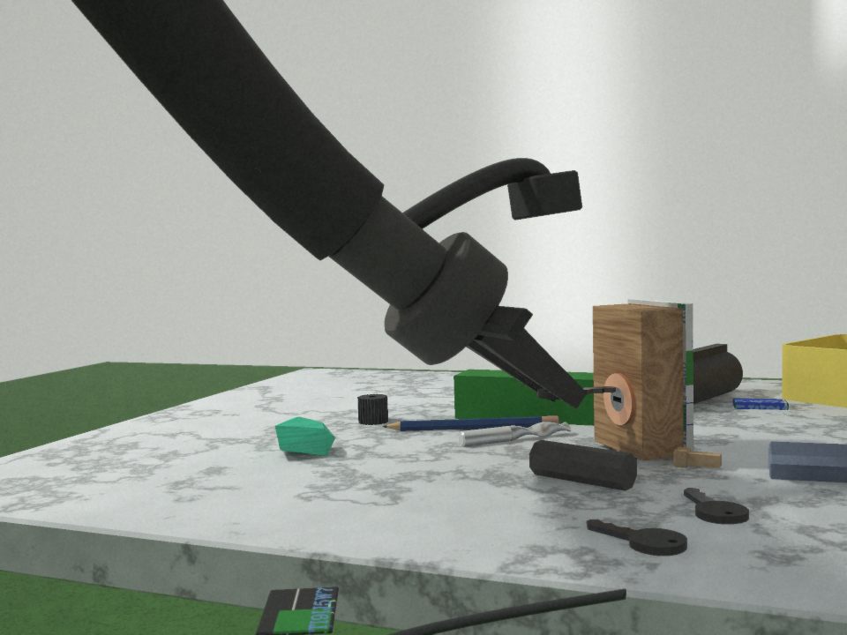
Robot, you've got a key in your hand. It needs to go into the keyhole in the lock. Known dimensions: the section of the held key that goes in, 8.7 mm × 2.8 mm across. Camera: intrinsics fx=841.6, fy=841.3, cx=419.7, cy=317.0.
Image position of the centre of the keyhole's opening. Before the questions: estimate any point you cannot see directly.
(617, 399)
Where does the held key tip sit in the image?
(614, 389)
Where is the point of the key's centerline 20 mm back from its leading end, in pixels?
(583, 391)
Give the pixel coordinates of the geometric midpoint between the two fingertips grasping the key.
(569, 397)
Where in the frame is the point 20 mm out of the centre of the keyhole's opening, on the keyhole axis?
(588, 402)
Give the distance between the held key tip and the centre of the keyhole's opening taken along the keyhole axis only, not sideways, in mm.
1.4
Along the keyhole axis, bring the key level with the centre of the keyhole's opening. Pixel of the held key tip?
(616, 388)
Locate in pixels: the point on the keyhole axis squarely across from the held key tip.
(615, 399)
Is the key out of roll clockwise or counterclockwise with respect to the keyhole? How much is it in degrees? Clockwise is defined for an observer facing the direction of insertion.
Unclear from this view: somewhere between 6 degrees clockwise and 25 degrees counterclockwise. A closer look or another angle would help.
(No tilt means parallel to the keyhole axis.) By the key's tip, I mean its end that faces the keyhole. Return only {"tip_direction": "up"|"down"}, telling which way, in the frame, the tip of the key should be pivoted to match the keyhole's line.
{"tip_direction": "up"}
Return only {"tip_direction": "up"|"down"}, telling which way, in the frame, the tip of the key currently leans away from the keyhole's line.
{"tip_direction": "down"}
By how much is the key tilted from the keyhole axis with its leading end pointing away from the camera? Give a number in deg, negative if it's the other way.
-8
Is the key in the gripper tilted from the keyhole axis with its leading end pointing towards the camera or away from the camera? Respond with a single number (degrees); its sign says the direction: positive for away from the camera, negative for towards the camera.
-8
